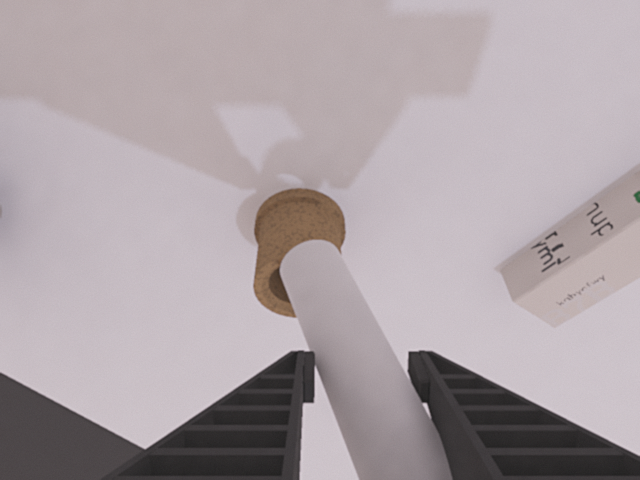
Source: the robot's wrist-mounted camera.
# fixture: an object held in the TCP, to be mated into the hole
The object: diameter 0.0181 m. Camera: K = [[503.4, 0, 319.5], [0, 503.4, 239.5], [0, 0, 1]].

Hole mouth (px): (298, 288)
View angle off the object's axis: 43°
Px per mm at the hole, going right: 3.2
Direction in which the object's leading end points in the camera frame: [-0.30, -0.59, 0.75]
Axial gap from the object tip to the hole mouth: 0.3 cm
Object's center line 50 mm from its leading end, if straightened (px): (309, 429)
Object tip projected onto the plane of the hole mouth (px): (310, 258)

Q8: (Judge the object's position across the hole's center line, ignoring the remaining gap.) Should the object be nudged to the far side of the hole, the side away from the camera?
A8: Yes

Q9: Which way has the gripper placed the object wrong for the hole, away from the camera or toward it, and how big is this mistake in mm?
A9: Toward the camera, 13 mm.

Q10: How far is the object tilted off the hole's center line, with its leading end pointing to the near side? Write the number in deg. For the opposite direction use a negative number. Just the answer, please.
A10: -4

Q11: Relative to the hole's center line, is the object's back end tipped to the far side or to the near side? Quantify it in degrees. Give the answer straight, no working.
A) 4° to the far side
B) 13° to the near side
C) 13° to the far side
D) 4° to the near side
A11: D

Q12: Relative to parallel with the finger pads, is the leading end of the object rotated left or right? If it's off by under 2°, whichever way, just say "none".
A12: Left

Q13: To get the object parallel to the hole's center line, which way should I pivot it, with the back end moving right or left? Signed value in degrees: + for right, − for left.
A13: -17
